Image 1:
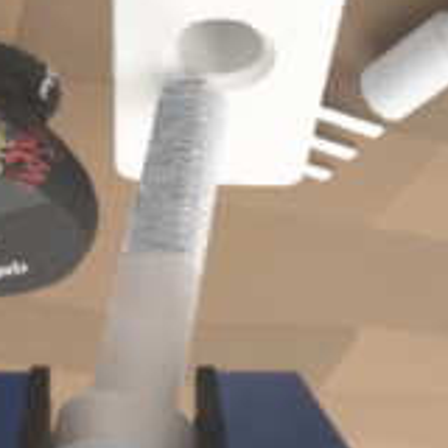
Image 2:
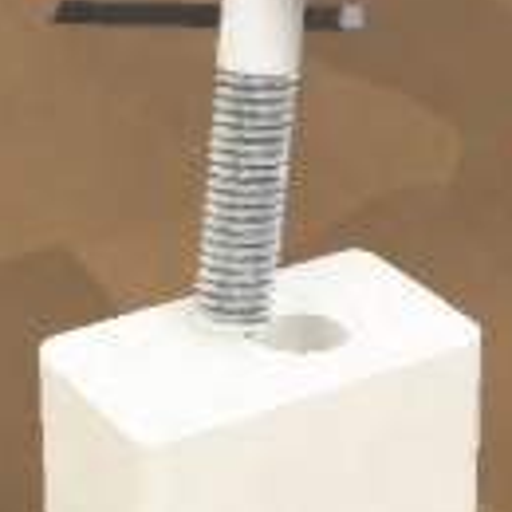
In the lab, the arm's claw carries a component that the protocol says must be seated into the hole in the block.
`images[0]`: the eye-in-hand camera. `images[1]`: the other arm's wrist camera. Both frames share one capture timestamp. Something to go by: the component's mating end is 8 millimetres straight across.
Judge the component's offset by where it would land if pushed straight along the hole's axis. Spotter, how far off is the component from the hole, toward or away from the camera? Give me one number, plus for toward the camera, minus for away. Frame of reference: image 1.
-6 mm
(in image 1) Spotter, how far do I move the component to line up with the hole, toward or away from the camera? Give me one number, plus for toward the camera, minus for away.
+6 mm
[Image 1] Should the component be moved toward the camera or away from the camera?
toward the camera
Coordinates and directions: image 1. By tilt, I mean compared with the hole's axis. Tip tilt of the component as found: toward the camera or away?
As found, the tip is tilted 11° away from the camera.
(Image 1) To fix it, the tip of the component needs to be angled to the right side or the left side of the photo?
It needs to be angled to the left side.
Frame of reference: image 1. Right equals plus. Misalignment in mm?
-3 mm
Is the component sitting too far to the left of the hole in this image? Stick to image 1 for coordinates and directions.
Yes
